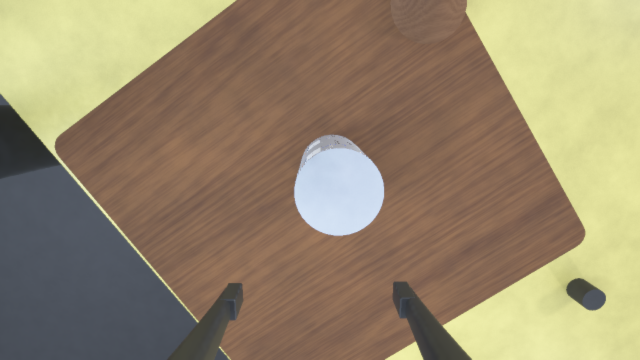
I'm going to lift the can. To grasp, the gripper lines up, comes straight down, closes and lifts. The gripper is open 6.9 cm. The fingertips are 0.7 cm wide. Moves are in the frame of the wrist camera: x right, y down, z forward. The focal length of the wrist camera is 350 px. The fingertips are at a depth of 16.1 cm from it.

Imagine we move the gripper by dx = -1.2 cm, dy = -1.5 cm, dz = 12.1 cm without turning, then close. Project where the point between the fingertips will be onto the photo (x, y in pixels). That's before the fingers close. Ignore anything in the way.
[304, 224]

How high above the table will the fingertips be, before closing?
10.2 cm

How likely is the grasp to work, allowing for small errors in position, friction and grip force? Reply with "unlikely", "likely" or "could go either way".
unlikely
